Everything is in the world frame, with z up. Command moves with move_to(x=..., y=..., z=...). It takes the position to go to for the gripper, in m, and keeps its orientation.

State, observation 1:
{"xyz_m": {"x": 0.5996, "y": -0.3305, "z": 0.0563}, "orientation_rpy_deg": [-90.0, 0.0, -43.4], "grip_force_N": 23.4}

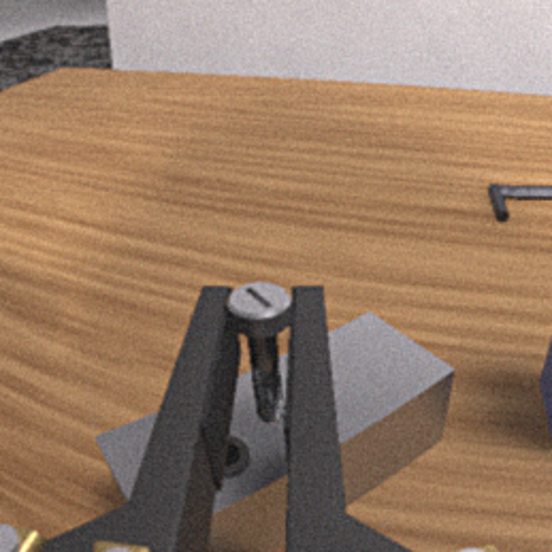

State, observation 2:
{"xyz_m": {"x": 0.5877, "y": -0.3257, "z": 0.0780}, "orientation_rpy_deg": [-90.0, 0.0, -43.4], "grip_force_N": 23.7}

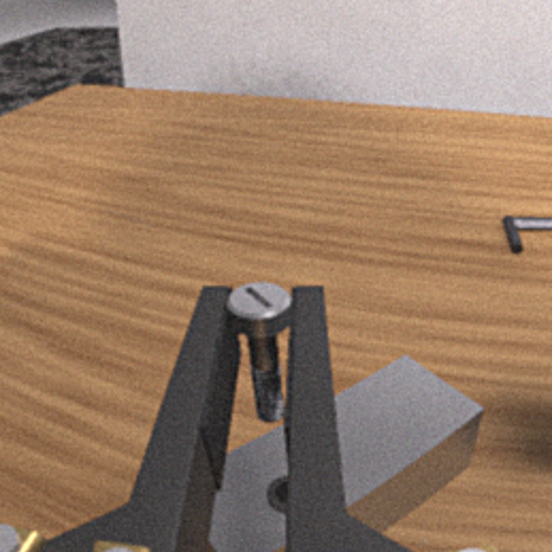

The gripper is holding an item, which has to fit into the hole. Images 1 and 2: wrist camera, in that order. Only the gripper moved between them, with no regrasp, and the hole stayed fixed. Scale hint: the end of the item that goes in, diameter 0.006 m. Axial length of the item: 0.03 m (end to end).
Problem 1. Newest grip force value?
23.7 N
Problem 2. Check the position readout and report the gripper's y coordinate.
-0.3257 m
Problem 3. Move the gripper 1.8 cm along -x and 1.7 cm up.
move_to(x=0.5697, y=-0.3257, z=0.0950)
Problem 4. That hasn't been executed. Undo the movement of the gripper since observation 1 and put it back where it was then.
move_to(x=0.5996, y=-0.3305, z=0.0563)
